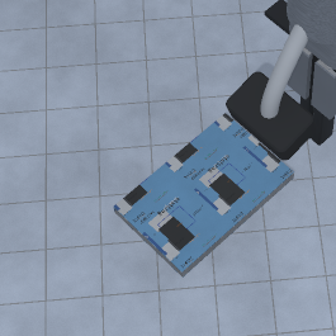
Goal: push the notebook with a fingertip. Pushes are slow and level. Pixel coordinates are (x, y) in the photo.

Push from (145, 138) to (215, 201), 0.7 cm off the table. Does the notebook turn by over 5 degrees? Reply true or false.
false
